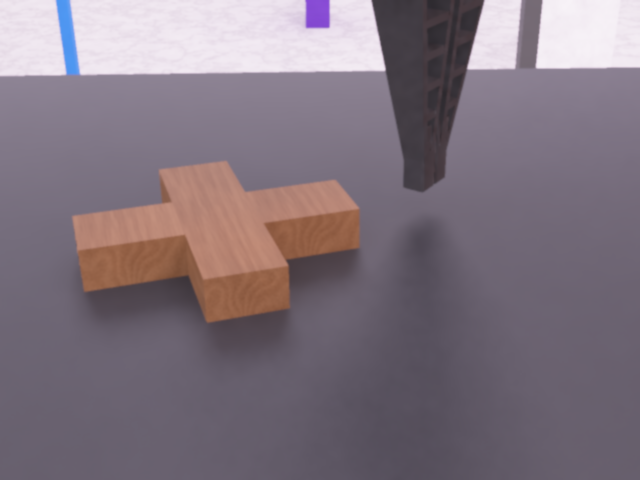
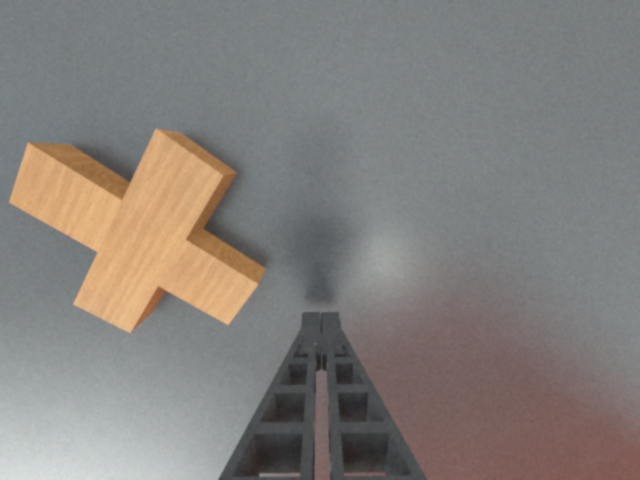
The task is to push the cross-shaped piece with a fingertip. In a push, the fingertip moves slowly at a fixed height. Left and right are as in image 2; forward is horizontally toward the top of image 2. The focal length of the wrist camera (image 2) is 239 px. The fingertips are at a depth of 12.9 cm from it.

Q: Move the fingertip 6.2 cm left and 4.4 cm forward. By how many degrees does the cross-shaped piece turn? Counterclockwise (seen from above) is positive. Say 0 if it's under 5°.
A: 10

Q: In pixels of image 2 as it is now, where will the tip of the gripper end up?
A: [190, 242]

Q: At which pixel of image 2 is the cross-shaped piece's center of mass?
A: [153, 239]

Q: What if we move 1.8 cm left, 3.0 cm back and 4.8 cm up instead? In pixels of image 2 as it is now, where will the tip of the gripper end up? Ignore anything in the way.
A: [276, 463]

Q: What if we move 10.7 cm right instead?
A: [518, 319]

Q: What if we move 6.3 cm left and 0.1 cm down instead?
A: [204, 318]
